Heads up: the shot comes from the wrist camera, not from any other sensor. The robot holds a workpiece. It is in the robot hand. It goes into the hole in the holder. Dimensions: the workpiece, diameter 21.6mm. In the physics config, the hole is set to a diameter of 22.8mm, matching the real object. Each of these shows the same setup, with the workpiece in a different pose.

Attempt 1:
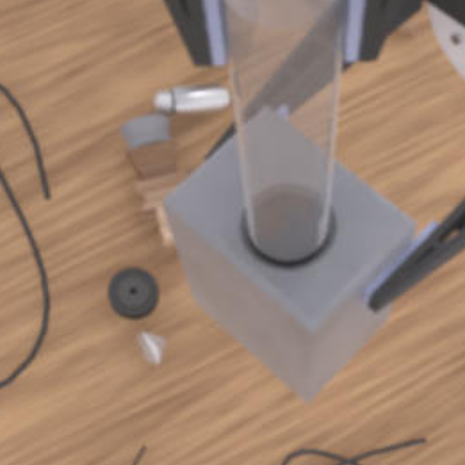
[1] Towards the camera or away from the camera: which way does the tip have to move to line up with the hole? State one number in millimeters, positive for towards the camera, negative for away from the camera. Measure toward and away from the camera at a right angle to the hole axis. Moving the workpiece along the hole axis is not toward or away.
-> 0.0

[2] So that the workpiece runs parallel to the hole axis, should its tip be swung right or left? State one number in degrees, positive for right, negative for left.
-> 0

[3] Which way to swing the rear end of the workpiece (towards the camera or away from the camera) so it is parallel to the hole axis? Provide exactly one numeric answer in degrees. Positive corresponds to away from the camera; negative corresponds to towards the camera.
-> 0
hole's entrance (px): (288, 226)
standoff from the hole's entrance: 0.2 mm

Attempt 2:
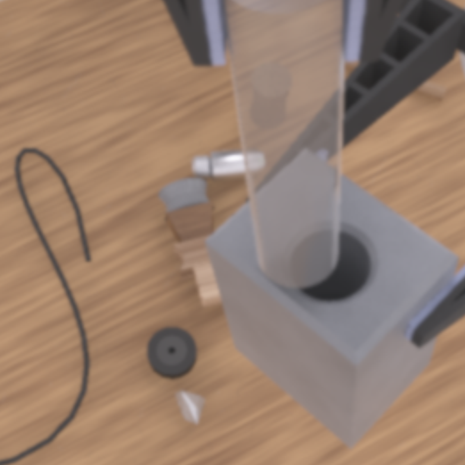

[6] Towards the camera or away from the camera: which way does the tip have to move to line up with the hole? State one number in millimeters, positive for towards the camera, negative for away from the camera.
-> -1.2

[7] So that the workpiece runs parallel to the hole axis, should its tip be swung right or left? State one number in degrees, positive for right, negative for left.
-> 1

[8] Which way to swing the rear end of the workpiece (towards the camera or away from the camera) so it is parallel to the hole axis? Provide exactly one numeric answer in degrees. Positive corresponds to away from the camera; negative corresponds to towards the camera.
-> -1
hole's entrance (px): (330, 261)
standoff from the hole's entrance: 7.0 mm

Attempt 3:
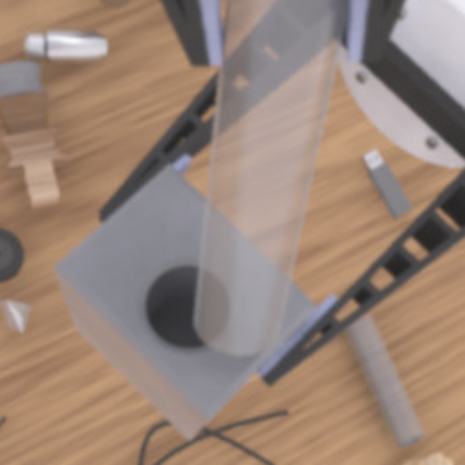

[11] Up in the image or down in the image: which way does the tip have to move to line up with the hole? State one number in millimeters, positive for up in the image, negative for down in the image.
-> 7.6

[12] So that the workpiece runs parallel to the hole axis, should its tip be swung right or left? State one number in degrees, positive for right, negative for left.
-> 0

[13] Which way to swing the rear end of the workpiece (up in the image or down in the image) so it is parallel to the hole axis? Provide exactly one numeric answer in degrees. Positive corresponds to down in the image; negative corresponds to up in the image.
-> 32
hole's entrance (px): (188, 304)

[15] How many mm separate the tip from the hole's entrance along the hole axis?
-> Can't tell exactly from nearly end-on: probably 3 to 25 mm. A side view would settle it.

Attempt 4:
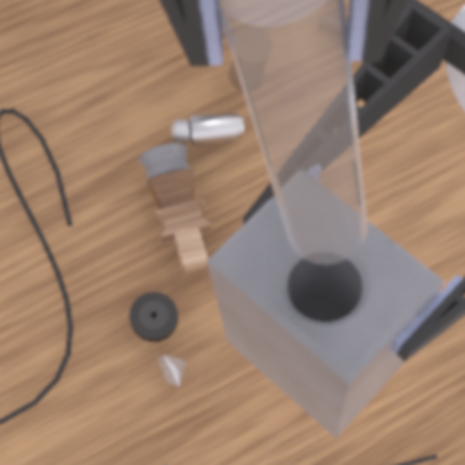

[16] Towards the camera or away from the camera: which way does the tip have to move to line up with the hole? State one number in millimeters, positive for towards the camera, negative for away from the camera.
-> 5.9

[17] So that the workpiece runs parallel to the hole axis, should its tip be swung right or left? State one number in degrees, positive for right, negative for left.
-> -7

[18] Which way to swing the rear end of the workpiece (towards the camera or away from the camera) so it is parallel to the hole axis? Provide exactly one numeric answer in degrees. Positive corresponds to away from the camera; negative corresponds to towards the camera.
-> 0
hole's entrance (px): (325, 284)
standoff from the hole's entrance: 24.6 mm

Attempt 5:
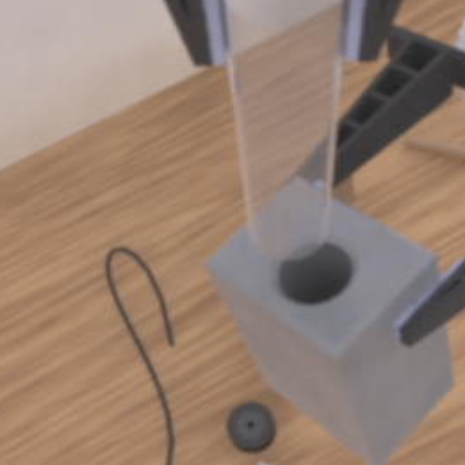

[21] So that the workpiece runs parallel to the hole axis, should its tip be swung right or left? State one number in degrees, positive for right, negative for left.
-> 8

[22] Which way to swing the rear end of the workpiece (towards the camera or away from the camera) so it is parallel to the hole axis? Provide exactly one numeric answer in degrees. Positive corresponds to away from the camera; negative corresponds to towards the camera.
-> 17
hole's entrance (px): (313, 268)
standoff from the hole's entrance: 21.5 mm

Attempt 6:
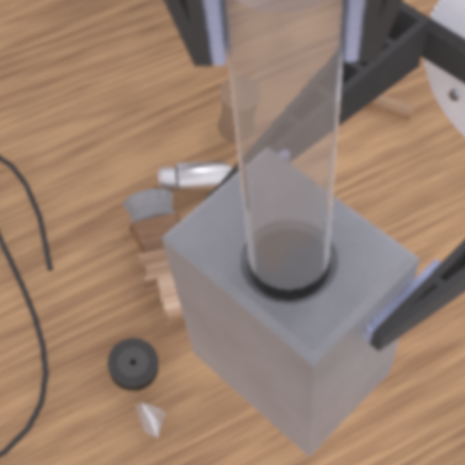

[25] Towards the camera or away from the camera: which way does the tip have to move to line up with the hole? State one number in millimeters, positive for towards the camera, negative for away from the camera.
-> 0.2

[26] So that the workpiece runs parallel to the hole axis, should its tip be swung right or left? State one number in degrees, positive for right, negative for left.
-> 0

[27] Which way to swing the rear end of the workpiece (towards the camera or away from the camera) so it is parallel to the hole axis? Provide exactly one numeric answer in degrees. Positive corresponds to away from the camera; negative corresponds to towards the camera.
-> 0
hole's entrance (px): (289, 260)
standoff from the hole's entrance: 2.1 mm

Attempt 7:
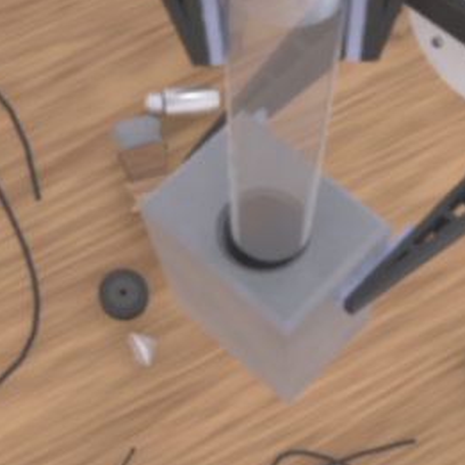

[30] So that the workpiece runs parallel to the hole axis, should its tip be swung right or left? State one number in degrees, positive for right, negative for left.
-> 3
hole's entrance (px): (263, 229)
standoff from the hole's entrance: 1.6 mm

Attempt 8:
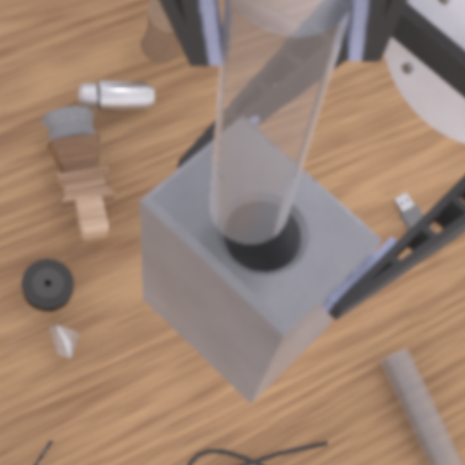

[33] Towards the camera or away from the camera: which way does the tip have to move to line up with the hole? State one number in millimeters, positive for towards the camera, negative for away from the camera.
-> 0.7

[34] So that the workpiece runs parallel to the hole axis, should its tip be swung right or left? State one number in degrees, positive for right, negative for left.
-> -1

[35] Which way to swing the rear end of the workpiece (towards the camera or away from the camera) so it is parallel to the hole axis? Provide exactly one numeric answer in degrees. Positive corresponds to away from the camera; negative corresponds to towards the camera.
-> 4
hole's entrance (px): (263, 233)
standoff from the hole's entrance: 10.7 mm
